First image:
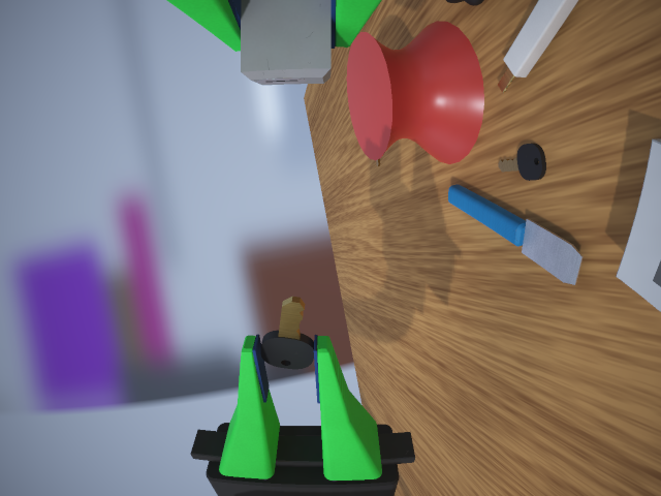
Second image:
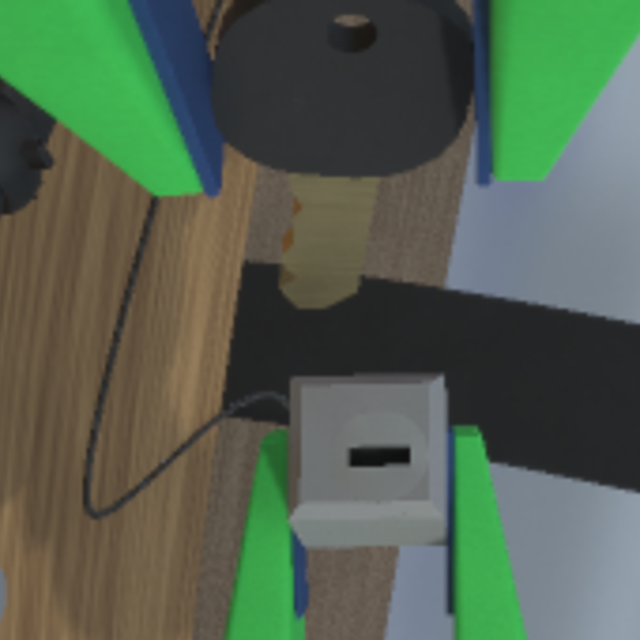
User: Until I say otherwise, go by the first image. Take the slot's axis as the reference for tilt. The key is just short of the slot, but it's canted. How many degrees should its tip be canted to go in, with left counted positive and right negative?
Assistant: +8°
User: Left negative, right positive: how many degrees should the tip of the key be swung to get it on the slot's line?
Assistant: -8°
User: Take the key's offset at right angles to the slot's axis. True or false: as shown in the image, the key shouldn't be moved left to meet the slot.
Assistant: False
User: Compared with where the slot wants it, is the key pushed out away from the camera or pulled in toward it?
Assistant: Pulled in
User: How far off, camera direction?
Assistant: 1 mm too close to the camera.
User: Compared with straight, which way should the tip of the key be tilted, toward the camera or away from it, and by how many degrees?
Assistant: Away from the camera, 19°
